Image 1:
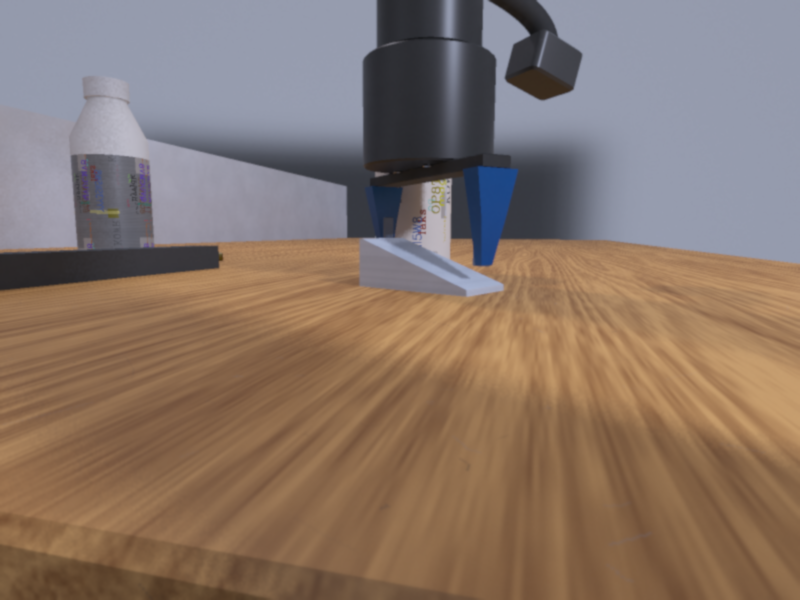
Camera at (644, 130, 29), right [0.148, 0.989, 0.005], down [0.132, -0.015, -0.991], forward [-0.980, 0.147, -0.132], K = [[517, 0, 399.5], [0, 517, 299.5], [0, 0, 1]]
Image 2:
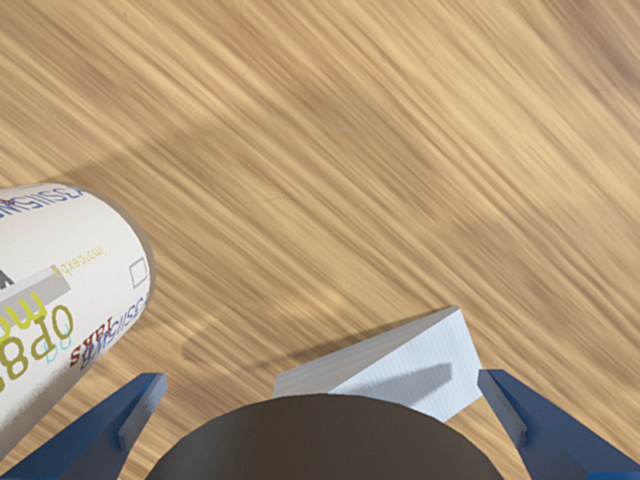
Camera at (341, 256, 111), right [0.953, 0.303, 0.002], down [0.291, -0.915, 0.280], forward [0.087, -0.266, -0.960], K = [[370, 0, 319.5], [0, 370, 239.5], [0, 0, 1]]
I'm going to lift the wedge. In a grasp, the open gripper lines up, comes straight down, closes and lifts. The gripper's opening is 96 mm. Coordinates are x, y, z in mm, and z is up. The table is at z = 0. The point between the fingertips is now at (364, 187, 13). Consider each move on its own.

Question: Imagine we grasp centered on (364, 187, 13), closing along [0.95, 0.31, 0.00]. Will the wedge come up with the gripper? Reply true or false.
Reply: false

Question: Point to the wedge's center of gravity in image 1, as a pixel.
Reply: (415, 270)

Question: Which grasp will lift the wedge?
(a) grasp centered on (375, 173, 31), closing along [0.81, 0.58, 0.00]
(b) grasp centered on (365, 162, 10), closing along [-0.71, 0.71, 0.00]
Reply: (b)

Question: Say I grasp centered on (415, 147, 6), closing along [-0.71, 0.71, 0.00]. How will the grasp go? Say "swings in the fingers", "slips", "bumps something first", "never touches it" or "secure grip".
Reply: bumps something first
